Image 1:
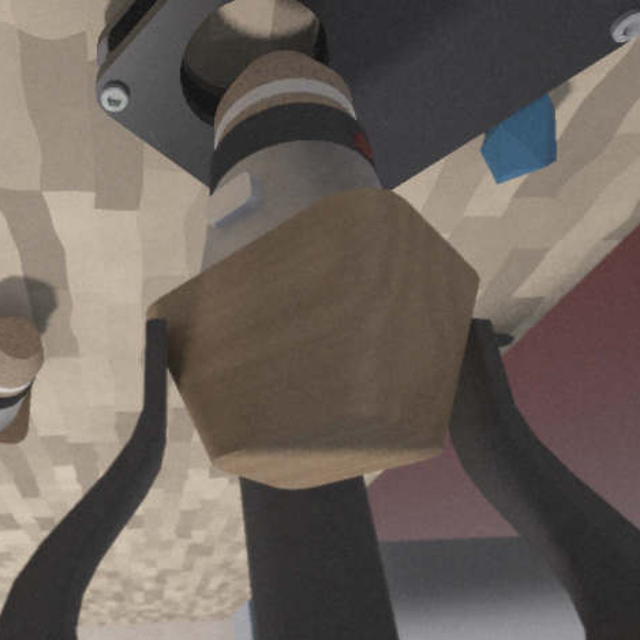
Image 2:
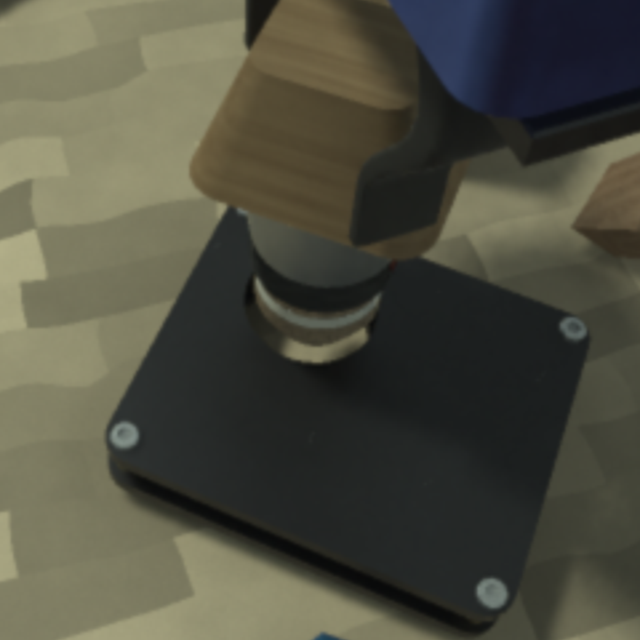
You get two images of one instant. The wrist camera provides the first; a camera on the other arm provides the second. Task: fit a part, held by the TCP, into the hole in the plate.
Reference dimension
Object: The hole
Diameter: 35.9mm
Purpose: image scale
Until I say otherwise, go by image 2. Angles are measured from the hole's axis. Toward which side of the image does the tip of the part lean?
Right
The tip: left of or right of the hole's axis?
right
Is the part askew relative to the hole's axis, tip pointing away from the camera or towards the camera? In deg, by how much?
towards, 1 deg
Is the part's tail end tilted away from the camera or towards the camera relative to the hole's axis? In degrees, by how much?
away, 1 deg
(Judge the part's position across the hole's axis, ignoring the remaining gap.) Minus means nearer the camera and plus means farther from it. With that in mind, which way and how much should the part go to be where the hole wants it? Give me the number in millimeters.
+5.7 mm
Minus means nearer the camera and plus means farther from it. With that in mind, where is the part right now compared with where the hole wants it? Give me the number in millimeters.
-5.7 mm
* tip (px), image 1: (278, 90)
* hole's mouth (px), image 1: (254, 72)
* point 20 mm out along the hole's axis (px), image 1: (264, 127)
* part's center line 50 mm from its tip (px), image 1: (298, 257)
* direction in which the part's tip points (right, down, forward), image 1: [0.00, -0.89, 0.46]
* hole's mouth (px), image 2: (311, 302)
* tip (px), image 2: (314, 312)
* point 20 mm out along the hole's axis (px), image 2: (320, 260)
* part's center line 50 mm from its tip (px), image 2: (329, 188)
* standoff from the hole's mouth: 0.46 cm
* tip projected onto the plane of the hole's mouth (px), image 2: (312, 321)
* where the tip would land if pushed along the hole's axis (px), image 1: (275, 78)
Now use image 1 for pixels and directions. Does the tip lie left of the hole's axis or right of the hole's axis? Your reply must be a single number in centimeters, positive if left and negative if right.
-0.47
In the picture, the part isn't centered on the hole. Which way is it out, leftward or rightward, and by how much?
Rightward, 4.7 mm
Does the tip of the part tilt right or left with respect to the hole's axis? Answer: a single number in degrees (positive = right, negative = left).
3
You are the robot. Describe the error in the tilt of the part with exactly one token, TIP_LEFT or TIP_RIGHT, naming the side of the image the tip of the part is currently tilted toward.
TIP_RIGHT
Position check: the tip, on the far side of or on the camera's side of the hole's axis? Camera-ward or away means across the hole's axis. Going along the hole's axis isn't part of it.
far side
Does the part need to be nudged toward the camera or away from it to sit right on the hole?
Toward it
